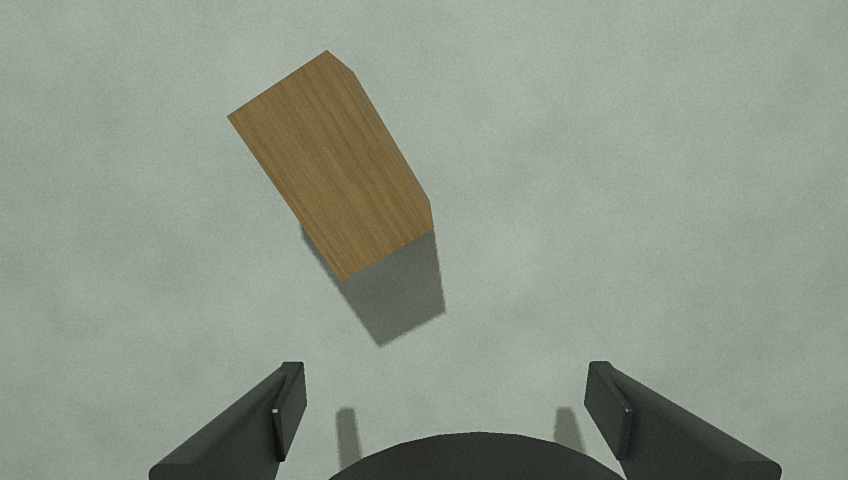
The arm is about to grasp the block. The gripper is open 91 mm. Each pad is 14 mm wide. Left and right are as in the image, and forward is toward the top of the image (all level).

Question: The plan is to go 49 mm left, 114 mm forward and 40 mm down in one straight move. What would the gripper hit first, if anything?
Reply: Nothing
